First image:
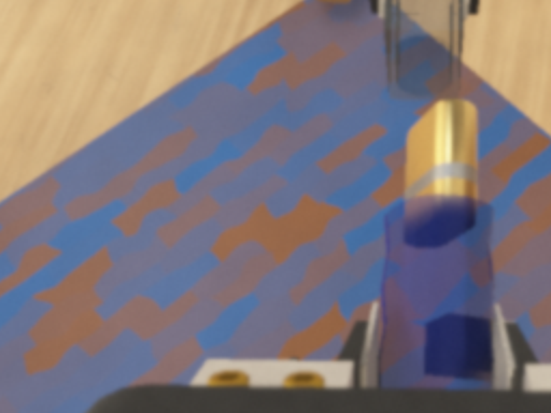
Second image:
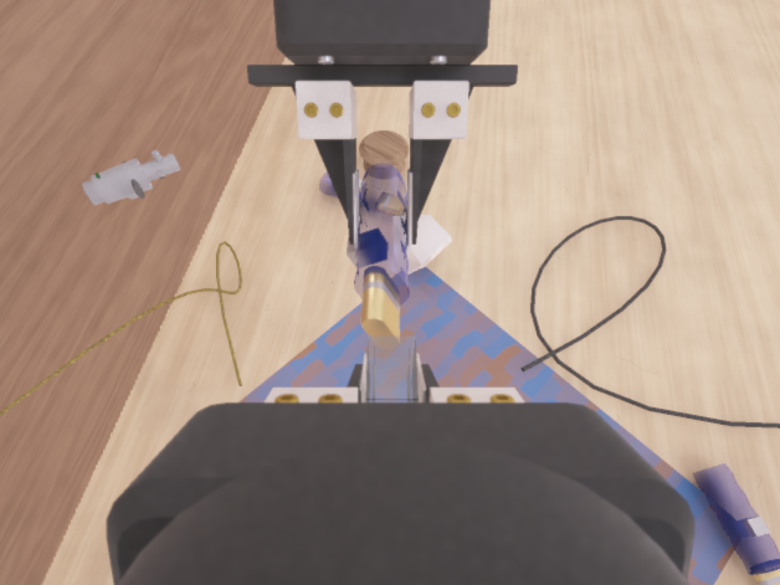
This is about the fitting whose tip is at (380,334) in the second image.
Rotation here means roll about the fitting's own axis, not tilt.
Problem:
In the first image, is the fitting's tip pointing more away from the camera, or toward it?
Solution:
Away

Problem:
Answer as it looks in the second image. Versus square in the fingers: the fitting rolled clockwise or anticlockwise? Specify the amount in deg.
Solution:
Anticlockwise, 25 deg
